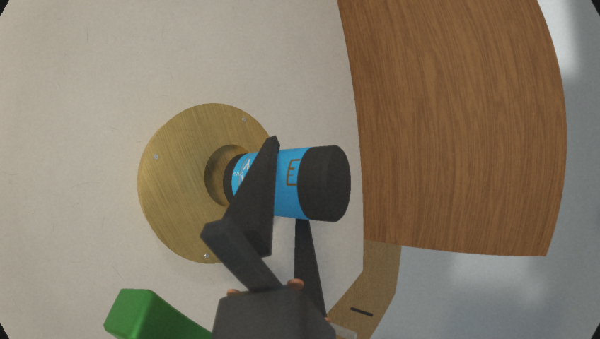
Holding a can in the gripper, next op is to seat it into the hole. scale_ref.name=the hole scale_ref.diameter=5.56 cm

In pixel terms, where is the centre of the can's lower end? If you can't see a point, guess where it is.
(243, 182)
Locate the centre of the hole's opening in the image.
(232, 176)
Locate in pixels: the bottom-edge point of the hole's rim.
(230, 207)
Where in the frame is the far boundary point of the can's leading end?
(260, 183)
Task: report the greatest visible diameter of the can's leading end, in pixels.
52
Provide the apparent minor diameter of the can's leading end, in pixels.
37
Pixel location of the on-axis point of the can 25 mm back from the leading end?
(266, 182)
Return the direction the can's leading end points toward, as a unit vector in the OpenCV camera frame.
[-0.86, 0.02, 0.52]
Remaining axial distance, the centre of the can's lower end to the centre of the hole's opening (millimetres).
12.2 mm
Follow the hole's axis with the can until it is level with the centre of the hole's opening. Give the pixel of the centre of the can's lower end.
(236, 181)
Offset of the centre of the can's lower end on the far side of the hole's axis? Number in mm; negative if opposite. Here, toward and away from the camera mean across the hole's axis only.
3.8
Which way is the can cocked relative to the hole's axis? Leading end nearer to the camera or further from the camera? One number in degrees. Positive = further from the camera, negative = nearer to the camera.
-9
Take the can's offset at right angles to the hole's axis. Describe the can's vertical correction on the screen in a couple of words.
Move it up
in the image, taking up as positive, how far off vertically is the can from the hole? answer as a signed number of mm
-4.3 mm
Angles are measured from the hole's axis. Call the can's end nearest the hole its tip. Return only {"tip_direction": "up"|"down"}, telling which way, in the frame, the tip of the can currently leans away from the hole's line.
{"tip_direction": "down"}
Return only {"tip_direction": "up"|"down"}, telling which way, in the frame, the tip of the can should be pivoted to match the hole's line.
{"tip_direction": "up"}
